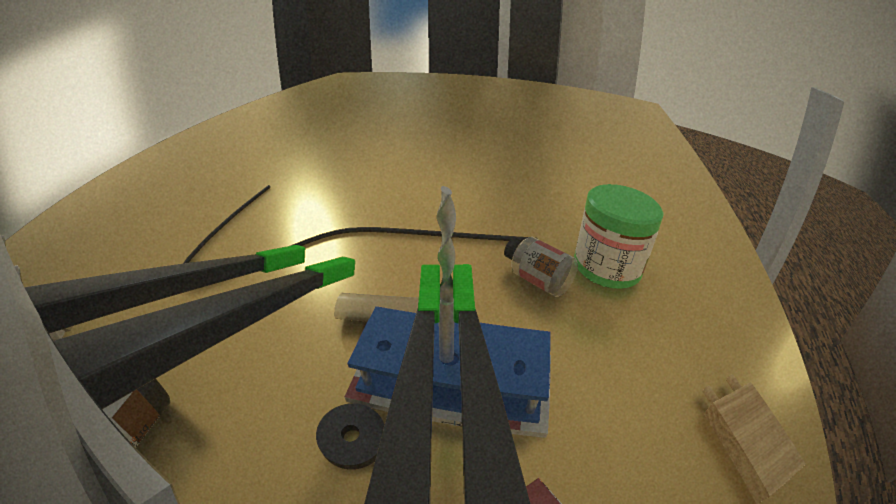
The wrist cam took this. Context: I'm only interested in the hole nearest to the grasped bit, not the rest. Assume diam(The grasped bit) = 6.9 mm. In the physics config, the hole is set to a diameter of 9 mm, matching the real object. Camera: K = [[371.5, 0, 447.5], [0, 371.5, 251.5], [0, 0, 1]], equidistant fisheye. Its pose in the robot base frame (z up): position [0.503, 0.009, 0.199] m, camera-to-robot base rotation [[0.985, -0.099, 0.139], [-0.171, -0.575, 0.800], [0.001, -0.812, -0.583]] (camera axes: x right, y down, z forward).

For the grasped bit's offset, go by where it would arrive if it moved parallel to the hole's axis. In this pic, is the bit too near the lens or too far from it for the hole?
Too near
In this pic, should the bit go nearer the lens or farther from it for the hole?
Farther
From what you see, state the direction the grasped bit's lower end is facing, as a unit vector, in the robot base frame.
[0.00, 0.00, -1.00]
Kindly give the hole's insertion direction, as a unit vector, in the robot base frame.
[0.00, 0.00, -1.00]
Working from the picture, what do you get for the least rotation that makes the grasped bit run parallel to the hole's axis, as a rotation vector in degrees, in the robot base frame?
[0, 0, 0]
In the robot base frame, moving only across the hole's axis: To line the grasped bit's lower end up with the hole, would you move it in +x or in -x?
+x
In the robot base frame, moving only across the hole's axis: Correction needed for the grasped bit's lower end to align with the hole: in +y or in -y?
+y
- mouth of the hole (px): [450, 357]
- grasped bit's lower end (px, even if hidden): [446, 358]
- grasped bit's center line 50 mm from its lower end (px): [446, 279]
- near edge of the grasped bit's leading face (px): [446, 362]
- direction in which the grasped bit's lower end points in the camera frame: [0.00, 0.81, 0.58]
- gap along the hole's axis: 2.3 mm
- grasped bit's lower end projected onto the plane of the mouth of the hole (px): [446, 361]
